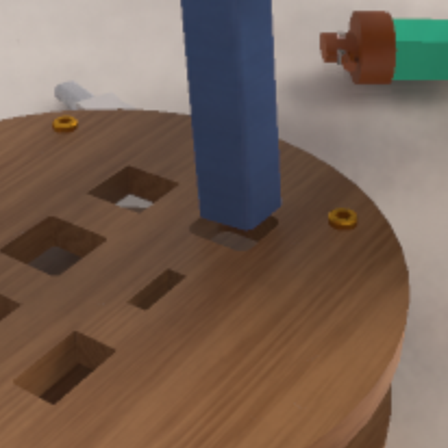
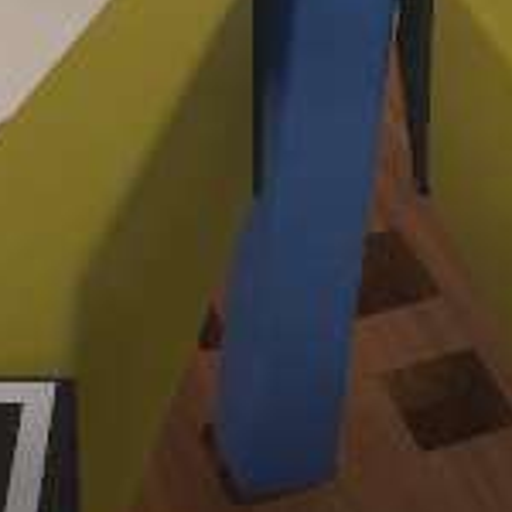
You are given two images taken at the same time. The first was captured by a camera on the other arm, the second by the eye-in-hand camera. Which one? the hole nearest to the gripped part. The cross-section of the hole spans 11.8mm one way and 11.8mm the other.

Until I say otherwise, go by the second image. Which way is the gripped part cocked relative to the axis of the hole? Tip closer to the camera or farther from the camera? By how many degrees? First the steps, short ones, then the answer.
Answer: Tip at (273, 449)
30 mm back along its center line: (303, 196)
If it were straight, that would be at (274, 200)
The difference has a component of 5.0 px farther from the camera
At about 6.61 px/mm, that's 5.0 / 6.61 = 0.8 mm
Its tail end leans asin(0.8 / 30) = 2° that way, so its tip points closer to the camera
Answer: closer, 2°
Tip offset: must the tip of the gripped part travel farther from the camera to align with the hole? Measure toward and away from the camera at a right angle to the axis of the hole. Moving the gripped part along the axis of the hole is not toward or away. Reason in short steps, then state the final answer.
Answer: The second image: tip at (273, 449), hole at (267, 451)
The first image: tip at (240, 209), hole at (233, 225)
Let g be the gap along the axis, d the offset away from the second image's camera, and s the offset to the right in the second image
s ≈ 0.6 mm
In the second image it looks 0.2 mm out along the axis: 0.72 g + 0.7 d = 0.2
In the first image it looks 2.5 mm out along the axis: 0.83 g - 0.33 d + 0.44 s = 2.5
Solving: g = 2.0 mm, d = -1.8 mm
Answer: yes
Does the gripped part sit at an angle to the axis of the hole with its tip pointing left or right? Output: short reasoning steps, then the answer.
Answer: Tip at (273, 449)
30 mm back along its center line: (303, 196)
If it were straight, that would be at (274, 200)
The difference has a component of 28.9 px right
At about 10.26 px/mm, that's 28.9 / 10.26 = 2.8 mm
Its tail end leans asin(2.8 / 30) = 5° that way, so its tip points left
Answer: left
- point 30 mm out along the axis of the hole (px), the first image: (236, 56)
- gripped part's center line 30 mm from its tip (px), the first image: (228, 36)
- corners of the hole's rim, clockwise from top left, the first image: (183, 230), (223, 198), (283, 220), (244, 254)
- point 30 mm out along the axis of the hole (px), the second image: (268, 205)
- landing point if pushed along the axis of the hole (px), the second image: (273, 465)
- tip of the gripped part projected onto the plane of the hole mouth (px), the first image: (240, 220)
